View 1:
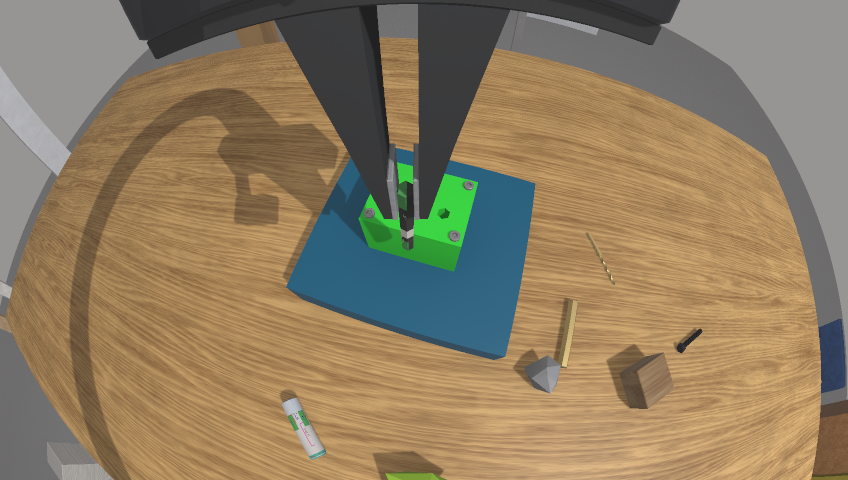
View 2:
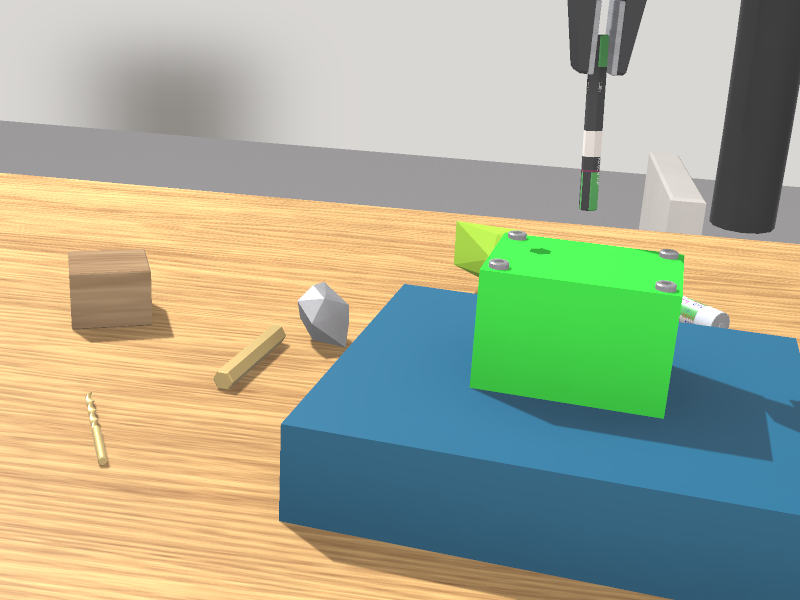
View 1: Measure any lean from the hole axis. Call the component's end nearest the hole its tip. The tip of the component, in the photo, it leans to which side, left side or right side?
left

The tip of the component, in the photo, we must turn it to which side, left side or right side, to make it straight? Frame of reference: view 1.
right

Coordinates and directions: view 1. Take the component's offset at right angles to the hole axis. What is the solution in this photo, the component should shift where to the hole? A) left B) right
B

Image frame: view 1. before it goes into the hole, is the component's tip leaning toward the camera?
no

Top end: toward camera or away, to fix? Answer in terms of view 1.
away

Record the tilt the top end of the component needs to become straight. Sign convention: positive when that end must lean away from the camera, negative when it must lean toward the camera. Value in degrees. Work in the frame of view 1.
6°

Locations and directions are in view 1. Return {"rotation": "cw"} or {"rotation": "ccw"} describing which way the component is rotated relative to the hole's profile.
{"rotation": "ccw"}

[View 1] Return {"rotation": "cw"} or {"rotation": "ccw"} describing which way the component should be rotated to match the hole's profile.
{"rotation": "cw"}

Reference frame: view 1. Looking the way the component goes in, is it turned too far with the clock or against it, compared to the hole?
Against it

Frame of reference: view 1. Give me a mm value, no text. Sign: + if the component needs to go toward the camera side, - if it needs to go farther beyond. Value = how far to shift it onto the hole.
-27.0

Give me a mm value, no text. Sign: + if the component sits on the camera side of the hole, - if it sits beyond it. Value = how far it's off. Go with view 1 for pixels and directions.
27.0

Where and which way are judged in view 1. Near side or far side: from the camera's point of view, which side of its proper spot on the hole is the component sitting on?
Near side
